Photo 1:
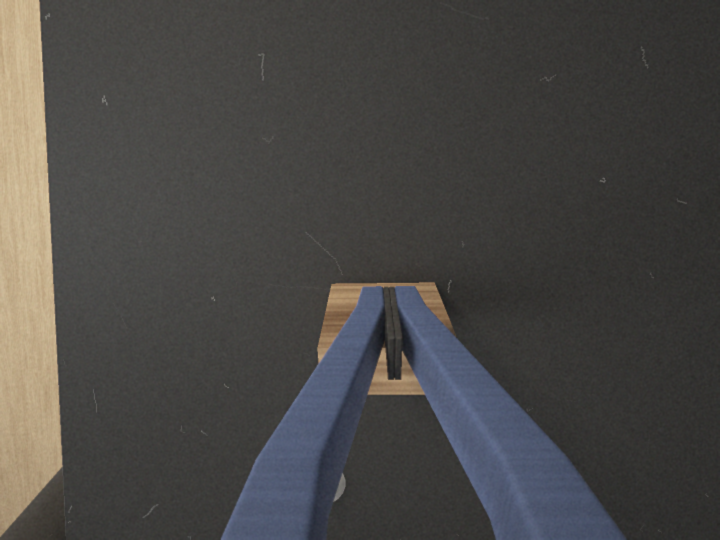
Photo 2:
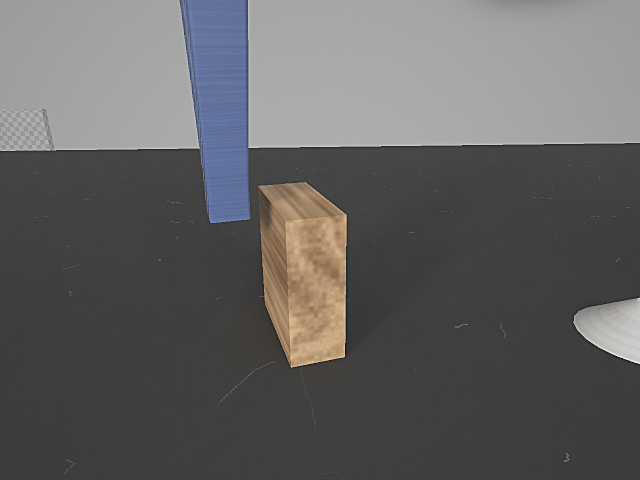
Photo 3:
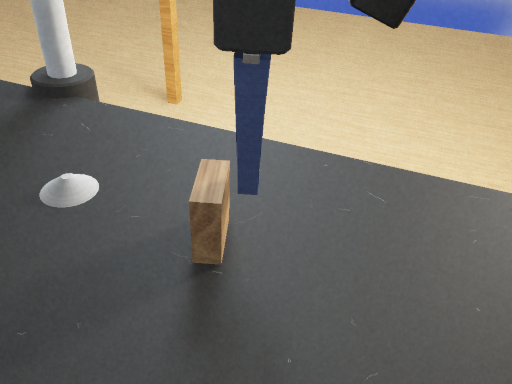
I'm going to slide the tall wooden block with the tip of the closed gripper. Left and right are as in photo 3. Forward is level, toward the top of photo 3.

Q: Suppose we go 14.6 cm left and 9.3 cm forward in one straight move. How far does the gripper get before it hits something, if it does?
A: About 1.3 cm
